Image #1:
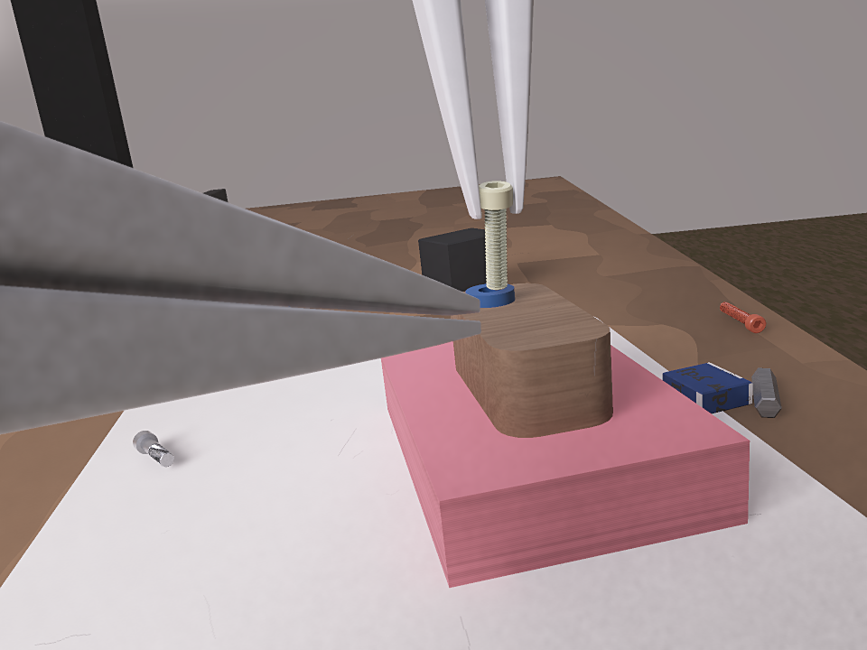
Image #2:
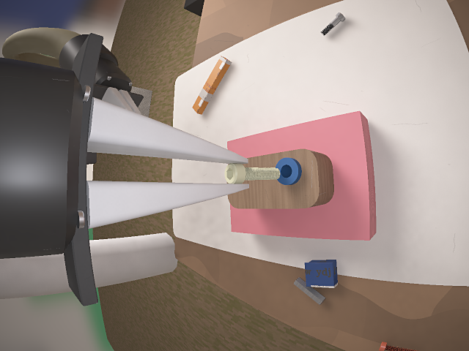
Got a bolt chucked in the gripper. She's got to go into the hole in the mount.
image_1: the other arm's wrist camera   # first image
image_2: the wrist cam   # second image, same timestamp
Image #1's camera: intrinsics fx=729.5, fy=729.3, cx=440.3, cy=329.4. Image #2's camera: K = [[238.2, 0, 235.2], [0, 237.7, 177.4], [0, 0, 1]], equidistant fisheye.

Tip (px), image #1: (496, 286)
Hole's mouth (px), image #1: (489, 289)
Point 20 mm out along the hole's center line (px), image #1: (485, 237)
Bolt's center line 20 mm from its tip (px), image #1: (495, 234)
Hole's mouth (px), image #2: (286, 171)
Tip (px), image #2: (276, 173)
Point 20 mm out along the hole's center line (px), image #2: (269, 170)
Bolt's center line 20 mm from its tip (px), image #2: (253, 173)
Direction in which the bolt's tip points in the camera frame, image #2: [0.81, -0.01, 0.59]
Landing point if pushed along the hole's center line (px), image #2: (278, 173)
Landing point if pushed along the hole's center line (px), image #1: (497, 292)
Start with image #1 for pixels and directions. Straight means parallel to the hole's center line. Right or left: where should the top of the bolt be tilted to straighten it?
left
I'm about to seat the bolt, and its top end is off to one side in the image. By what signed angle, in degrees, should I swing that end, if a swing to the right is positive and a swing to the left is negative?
-3.2°
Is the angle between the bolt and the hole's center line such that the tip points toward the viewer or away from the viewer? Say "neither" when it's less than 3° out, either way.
Away
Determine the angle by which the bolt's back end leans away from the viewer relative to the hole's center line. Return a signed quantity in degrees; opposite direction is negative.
-9.9
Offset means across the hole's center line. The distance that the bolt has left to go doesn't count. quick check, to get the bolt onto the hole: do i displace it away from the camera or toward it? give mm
away from the camera, 6.0 mm
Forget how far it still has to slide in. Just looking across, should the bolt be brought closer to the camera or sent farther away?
farther away
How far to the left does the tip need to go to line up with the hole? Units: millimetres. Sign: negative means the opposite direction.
2.7
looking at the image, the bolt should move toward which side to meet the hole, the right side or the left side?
the left side
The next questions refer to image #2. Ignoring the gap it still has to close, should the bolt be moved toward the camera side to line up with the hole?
Yes
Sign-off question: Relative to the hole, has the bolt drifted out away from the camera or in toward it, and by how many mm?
Out away from the camera, 6.2 mm
